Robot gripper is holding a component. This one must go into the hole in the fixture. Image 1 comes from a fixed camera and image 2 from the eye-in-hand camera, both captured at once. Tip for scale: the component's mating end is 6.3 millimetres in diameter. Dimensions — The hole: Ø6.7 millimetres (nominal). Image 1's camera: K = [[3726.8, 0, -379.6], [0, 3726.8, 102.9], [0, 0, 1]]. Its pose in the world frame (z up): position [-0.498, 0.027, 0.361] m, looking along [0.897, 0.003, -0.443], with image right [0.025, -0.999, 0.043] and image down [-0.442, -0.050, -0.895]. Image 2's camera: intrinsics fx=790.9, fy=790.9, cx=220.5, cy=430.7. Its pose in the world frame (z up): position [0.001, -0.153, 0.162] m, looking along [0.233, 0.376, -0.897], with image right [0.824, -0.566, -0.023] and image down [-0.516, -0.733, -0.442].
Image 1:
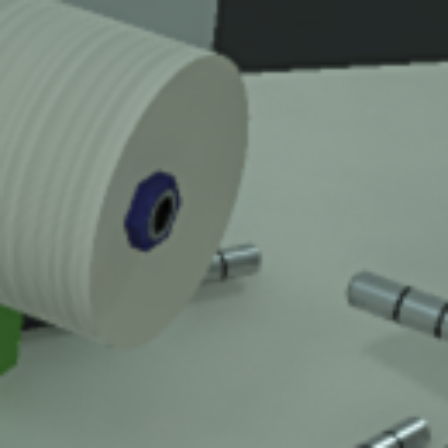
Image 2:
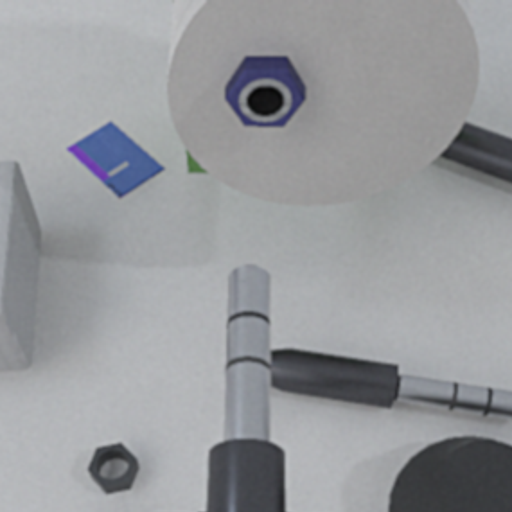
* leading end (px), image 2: (249, 273)
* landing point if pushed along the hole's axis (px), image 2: (252, 96)
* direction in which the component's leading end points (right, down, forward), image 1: [-0.79, -0.30, 0.53]
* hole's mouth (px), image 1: (162, 215)

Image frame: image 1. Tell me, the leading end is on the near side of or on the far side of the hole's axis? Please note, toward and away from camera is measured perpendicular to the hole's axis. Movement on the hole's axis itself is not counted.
near side

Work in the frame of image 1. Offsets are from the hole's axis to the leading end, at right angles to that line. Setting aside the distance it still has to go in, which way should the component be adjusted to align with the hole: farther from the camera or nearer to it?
Farther
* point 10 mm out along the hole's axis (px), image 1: (213, 233)
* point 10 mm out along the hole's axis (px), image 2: (265, 143)
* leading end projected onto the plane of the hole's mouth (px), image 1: (156, 215)
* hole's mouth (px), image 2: (265, 100)
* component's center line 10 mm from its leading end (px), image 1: (407, 306)
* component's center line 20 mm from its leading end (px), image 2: (247, 389)
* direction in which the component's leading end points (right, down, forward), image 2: [0.03, -0.90, 0.44]
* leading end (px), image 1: (353, 286)

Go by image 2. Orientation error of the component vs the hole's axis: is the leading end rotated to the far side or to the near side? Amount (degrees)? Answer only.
0°

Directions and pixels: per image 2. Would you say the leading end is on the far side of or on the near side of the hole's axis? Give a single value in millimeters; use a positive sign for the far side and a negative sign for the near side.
-0.9
